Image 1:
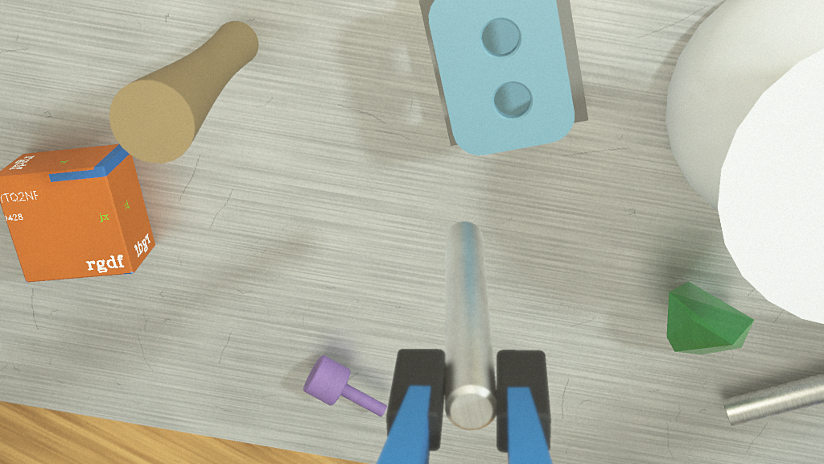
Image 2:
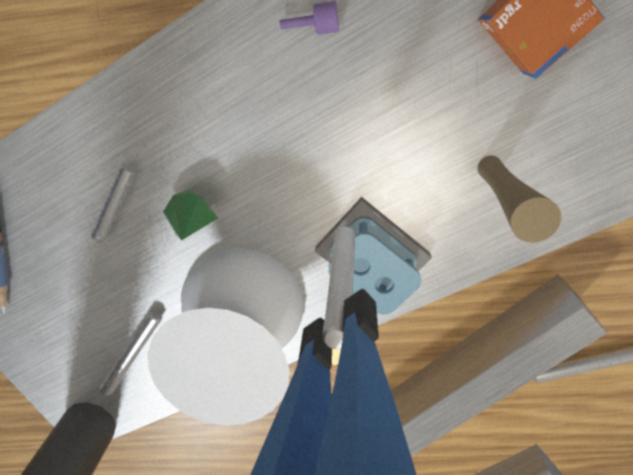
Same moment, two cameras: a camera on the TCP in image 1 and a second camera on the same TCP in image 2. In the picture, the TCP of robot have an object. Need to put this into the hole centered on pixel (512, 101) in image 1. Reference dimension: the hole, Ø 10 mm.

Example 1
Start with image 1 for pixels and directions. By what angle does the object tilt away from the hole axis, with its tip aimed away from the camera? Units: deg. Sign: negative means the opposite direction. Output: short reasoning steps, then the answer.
If it were straight, the object would be seen about 25° from end-on
It's seen about 23° from end-on
Its back end leans 25 - 23 = 2° nearer to the camera, so its tip points further from the camera
=> 2
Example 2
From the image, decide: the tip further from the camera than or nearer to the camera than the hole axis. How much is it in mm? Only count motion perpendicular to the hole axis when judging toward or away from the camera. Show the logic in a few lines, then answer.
Image 1: tip at (464, 237), hole at (512, 101)
Image 2: tip at (345, 235), hole at (360, 266)
Let g be the gap along the axis, d the offset away from image 1's camera, and s the offset to the right in image 1
s ≈ -12.0 mm
In image 1 it looks 34.4 mm out along the axis: 0.29 g + 0.96 d + 0.08 s = 34.4
In image 2 it looks -15.4 mm out along the axis: 0.45 g - 0.73 d + 0.51 s = -15.4
Solving: g = 26.3 mm, d = 28.9 mm
=> 28.9 mm further
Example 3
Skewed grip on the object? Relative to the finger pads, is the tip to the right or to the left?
left
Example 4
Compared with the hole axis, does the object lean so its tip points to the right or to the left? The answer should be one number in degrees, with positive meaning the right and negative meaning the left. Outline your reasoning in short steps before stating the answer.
Tip at (464, 237)
50 mm back along its center line: (468, 329)
If it were straight, that would be at (456, 334)
The difference has a component of 11.2 px to the right
At about 4.68 px/mm, that's 11.2 / 4.68 = 2.4 mm
Its back end leans asin(2.4 / 50) = 3° that way, so its tip points to the left
=> -3
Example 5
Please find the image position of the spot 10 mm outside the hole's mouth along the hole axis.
(512, 112)
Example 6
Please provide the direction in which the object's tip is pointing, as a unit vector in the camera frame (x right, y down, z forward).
[0.03, -0.39, 0.92]
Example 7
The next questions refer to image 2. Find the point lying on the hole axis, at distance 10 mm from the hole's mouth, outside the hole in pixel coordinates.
(360, 275)
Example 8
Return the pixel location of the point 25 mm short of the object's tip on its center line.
(343, 260)
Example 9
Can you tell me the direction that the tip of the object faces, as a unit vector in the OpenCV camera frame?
[0.10, -0.45, 0.88]
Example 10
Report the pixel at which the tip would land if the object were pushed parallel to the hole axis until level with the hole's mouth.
(345, 215)
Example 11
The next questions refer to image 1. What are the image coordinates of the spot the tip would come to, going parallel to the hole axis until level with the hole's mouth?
(467, 198)
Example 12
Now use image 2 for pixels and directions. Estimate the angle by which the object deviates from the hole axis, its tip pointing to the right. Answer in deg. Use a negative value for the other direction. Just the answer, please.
1
